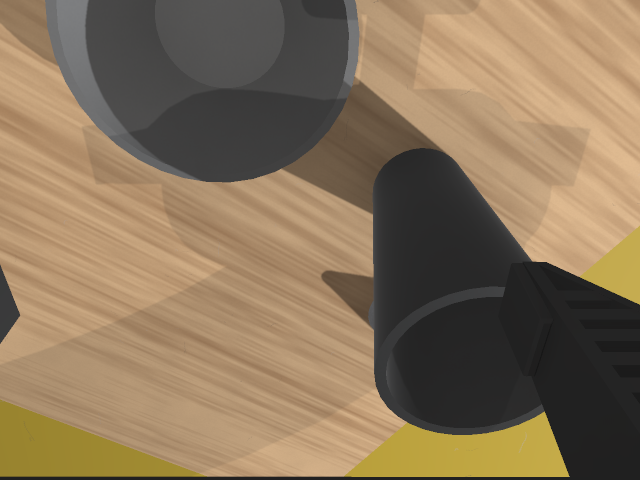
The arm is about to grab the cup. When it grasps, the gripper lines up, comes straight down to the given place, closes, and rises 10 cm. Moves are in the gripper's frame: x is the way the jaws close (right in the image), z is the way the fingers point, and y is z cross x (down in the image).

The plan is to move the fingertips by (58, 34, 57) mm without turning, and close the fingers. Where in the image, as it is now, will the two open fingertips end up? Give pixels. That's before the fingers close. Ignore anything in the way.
(333, 259) and (619, 260)

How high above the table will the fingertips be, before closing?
94 mm

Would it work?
No

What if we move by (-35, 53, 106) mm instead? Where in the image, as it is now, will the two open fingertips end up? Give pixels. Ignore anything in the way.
(92, 227) and (309, 227)

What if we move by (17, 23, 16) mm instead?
(155, 323) and (538, 323)

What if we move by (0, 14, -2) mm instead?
(28, 356) and (492, 357)

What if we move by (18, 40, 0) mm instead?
(152, 435) and (549, 435)

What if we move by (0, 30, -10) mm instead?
(36, 446) and (487, 446)
